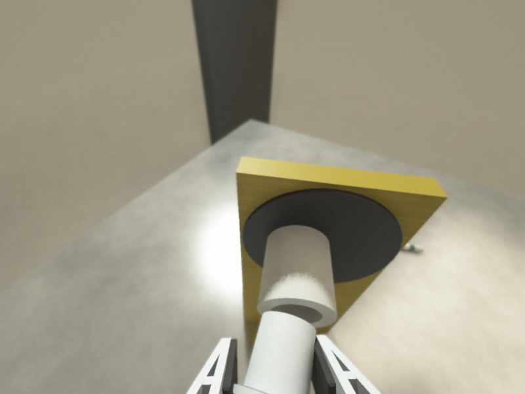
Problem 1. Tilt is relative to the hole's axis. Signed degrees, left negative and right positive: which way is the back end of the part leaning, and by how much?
-9°
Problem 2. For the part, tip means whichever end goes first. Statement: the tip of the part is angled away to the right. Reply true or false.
true
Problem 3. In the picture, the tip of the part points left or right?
right
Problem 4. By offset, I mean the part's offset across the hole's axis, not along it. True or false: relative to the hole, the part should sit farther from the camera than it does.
True
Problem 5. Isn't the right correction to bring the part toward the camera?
No
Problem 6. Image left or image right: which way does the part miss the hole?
Image left
